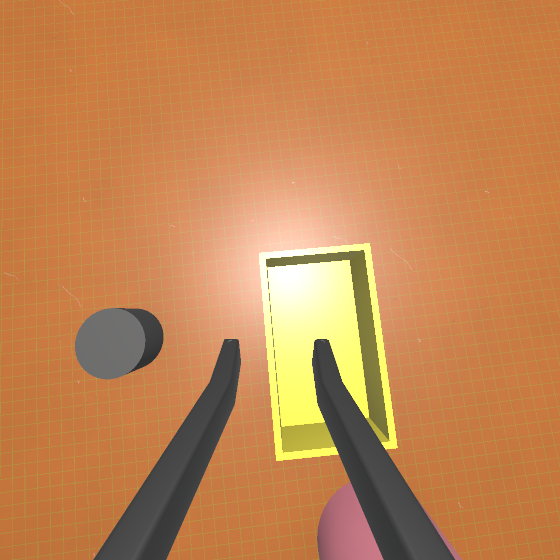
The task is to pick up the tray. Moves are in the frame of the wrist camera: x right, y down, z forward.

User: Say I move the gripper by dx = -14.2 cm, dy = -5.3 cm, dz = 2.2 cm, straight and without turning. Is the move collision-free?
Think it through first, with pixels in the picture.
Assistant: Path of the gripper's tip: (276, 352) to (44, 255)
Height above the table: 5.9 cm to 4.1 cm
Nothing is in the way.
Answer: Yes.
